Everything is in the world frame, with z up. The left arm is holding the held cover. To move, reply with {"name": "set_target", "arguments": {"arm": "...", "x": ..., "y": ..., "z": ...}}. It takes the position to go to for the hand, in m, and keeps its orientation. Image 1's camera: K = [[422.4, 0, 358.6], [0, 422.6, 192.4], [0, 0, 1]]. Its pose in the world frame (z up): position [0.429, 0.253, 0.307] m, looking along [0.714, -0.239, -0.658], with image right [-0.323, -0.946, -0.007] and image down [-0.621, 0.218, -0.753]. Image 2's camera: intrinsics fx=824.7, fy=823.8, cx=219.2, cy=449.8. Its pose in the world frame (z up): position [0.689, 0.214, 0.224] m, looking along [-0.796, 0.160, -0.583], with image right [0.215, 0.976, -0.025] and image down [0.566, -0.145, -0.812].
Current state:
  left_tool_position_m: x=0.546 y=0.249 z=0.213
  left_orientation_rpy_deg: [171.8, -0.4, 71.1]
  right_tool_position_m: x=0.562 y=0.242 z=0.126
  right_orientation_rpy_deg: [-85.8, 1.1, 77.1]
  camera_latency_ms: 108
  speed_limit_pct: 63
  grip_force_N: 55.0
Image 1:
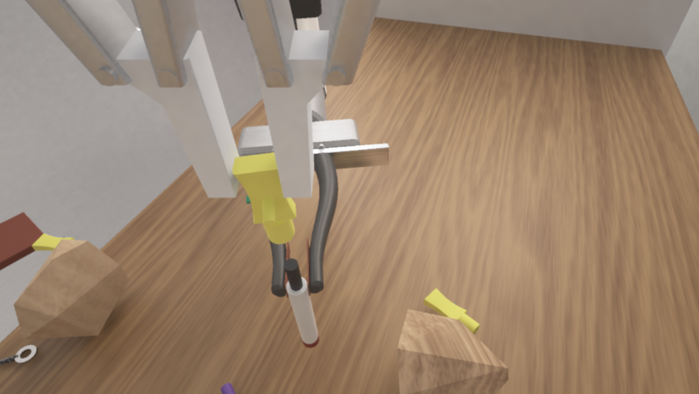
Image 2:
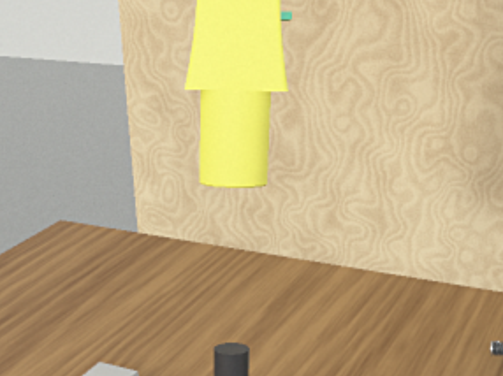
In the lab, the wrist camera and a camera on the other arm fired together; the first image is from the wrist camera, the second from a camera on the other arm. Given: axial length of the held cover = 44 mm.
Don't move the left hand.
{"name": "set_target", "arguments": {"arm": "left", "x": 0.546, "y": 0.249, "z": 0.213}}
